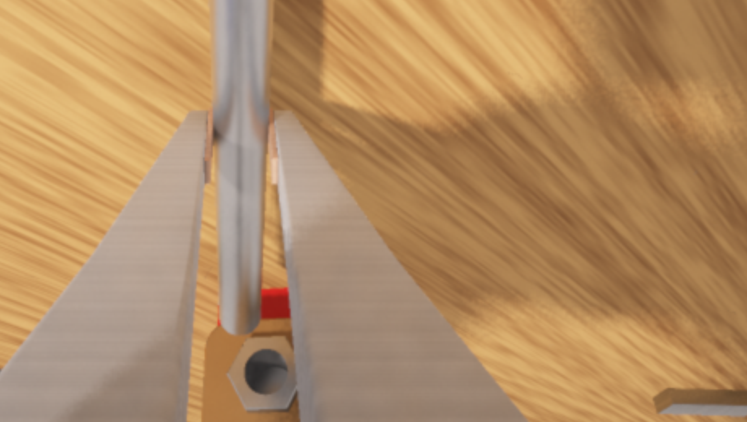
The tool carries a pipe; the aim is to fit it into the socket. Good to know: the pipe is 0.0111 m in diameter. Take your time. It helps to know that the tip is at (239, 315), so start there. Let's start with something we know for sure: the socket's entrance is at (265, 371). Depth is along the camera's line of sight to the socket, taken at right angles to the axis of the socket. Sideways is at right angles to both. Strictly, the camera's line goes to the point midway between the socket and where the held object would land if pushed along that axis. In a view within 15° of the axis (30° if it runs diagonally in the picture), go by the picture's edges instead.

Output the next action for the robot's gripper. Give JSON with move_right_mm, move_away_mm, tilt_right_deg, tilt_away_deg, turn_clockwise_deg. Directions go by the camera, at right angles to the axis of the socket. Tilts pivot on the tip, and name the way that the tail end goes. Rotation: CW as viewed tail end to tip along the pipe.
{"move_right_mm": -0.4, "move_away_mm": -7.5, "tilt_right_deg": -13, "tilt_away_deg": -2, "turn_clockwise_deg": 0}
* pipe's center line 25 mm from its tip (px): (240, 265)
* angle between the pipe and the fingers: 66°
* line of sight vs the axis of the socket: 19°
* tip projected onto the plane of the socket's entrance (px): (255, 347)
